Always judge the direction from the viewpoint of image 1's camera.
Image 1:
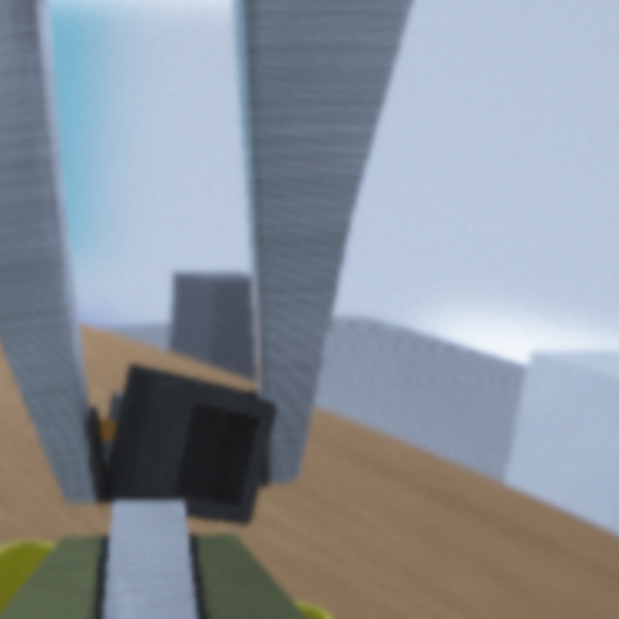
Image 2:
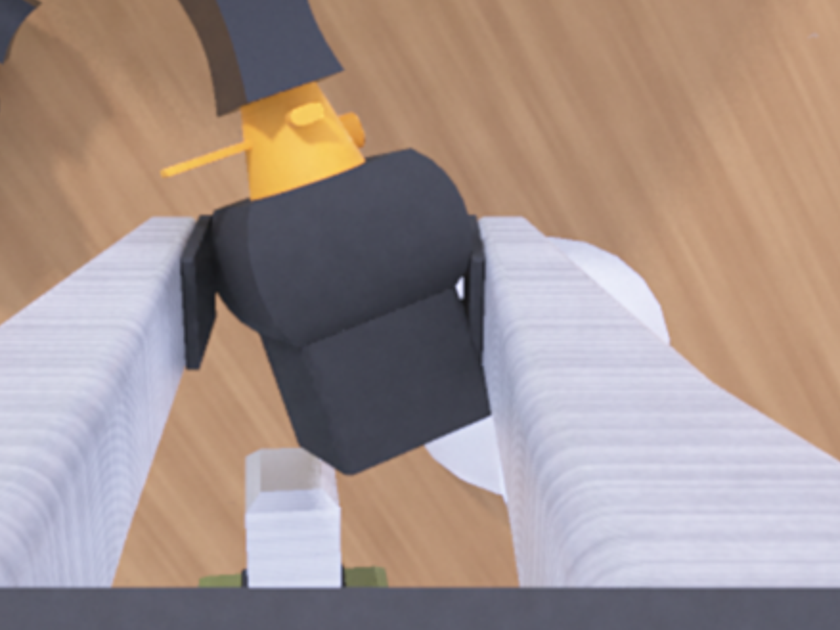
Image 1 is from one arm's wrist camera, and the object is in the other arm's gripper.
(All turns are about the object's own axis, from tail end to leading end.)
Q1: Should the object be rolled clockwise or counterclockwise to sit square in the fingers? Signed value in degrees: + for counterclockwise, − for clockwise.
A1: 19
